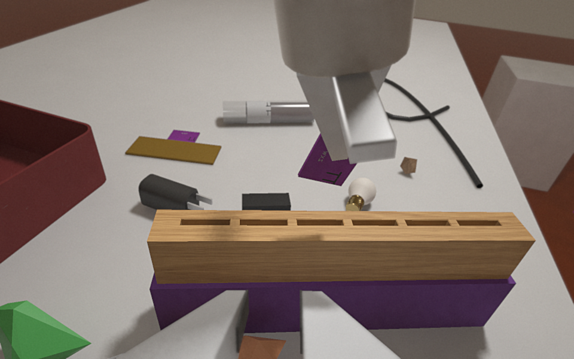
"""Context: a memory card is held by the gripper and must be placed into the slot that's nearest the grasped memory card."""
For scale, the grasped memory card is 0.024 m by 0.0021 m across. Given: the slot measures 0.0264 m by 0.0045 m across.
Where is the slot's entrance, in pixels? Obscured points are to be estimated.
(320, 222)
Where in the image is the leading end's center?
(319, 180)
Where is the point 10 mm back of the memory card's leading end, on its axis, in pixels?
(327, 167)
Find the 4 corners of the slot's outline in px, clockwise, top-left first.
(296, 219), (342, 219), (344, 225), (297, 224)
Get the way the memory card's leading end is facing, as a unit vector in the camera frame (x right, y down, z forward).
[-0.35, 0.65, 0.68]
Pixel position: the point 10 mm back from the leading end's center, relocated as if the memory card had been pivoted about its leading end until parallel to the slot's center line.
(322, 164)
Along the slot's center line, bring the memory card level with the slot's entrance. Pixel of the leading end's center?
(312, 222)
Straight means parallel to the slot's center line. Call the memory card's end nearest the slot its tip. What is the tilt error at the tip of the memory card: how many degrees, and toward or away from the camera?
5° away from the camera
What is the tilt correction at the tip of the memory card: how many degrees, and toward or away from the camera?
5° toward the camera
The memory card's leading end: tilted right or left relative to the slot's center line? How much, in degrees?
Left, 17 degrees
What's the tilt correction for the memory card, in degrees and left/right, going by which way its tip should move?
17° right
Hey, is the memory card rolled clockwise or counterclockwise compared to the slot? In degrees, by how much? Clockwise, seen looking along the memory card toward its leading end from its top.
Counterclockwise, 1 degree
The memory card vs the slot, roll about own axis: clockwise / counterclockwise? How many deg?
Counterclockwise, 1 degree
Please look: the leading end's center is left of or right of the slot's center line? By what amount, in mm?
Left, 4.1 mm
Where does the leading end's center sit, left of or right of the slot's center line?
Left
